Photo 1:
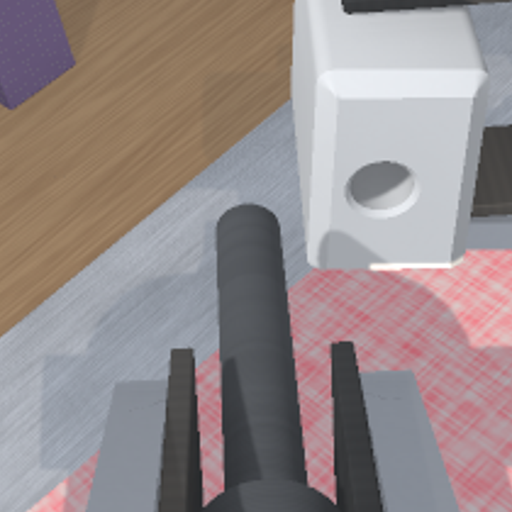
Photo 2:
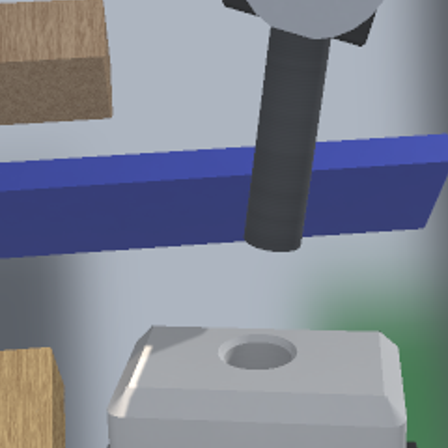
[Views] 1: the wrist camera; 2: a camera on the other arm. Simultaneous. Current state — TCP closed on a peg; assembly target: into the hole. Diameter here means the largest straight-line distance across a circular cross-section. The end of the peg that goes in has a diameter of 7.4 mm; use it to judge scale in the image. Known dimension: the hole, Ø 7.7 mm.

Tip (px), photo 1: x=247, y=230
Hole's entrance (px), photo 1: x=382, y=190
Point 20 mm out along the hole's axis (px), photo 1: x=404, y=315
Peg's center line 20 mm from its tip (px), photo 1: x=256, y=347
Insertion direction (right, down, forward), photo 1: [0.00, -0.56, 0.83]
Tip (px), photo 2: x=272, y=240
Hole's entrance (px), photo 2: x=257, y=351
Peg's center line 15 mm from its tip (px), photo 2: x=287, y=129
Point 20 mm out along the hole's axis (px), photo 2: x=254, y=184
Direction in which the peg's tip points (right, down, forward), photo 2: [-0.11, 0.95, 0.29]
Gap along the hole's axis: 7.5 mm
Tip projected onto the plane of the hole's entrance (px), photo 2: x=273, y=294
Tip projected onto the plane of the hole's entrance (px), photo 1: x=246, y=186

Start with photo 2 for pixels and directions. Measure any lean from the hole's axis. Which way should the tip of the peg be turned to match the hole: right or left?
Right

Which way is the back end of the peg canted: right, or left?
It's canted right.

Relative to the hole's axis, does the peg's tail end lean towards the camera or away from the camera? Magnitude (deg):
1 degree towards

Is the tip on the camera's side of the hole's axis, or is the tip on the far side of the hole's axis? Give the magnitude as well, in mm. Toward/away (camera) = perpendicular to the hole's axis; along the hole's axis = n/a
16.3 mm to the far side

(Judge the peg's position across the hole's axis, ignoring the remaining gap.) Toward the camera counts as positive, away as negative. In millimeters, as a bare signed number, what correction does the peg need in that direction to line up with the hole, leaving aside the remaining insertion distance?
16.3

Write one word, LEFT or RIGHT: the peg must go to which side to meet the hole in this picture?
LEFT

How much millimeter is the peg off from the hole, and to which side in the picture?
2.0 mm to the right

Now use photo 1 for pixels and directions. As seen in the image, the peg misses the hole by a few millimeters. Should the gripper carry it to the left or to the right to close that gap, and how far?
To the right, 16.2 mm
